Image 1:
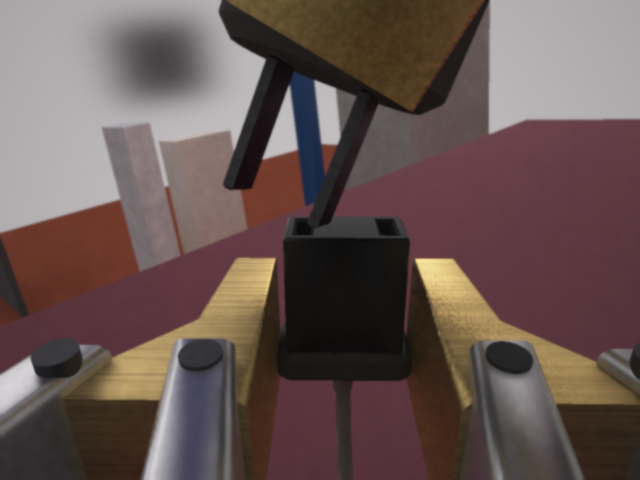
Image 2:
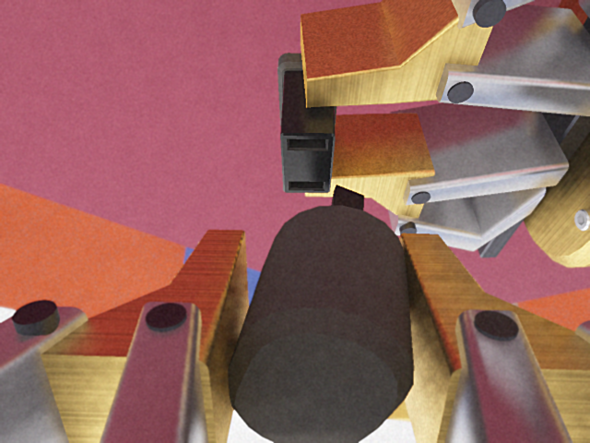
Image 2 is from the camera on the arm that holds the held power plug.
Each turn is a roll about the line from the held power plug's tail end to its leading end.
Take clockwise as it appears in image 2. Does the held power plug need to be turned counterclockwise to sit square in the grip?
Yes
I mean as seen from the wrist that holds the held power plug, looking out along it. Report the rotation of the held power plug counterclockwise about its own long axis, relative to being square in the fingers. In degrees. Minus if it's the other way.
-19
